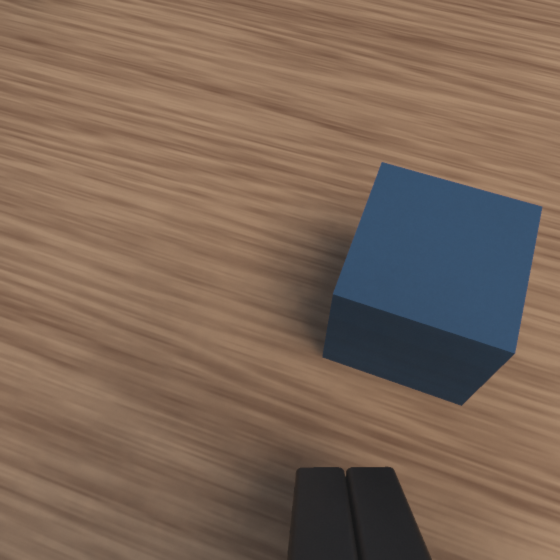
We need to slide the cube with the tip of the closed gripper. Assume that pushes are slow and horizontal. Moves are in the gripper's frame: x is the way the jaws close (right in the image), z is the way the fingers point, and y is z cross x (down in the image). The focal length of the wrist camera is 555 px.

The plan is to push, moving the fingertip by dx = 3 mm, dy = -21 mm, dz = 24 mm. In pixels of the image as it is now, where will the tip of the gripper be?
(352, 317)

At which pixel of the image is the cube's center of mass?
(423, 288)

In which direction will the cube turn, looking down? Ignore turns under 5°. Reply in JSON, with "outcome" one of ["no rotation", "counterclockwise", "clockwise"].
{"outcome": "clockwise"}

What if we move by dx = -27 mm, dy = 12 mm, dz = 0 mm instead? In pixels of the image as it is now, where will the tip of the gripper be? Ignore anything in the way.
(188, 549)
